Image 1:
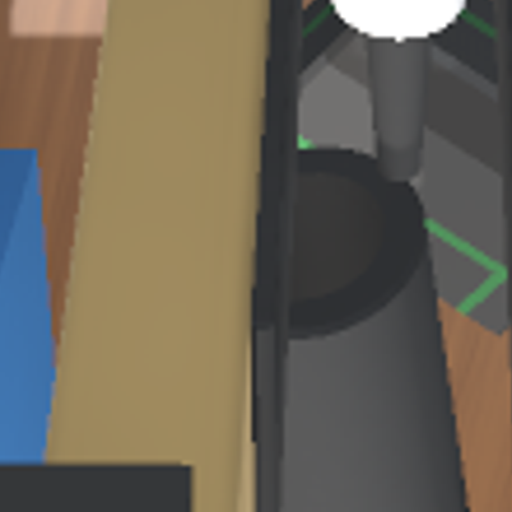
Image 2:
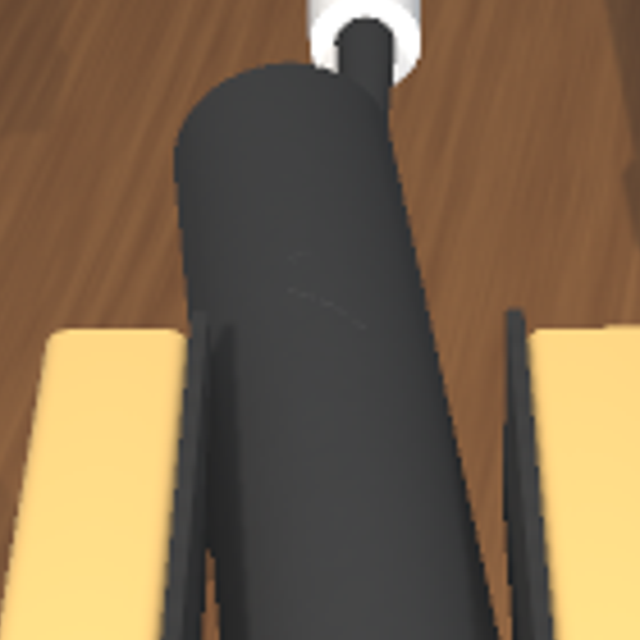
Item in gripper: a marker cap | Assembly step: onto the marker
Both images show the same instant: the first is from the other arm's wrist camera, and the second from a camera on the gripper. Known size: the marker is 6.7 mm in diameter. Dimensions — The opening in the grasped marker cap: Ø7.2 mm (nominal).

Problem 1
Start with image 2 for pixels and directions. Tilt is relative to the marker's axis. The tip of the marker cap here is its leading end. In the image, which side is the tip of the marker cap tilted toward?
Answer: Left
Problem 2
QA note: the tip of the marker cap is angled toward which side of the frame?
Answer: Left
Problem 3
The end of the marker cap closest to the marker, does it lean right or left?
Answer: It leans left.
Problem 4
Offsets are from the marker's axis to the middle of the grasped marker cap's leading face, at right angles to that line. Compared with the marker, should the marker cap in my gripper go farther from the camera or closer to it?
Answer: It should go farther from the camera.
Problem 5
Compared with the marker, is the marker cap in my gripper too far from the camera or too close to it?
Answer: It's too close to the camera.
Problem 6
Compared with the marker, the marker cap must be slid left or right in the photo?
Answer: Right
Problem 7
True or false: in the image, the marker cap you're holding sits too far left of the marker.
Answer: True
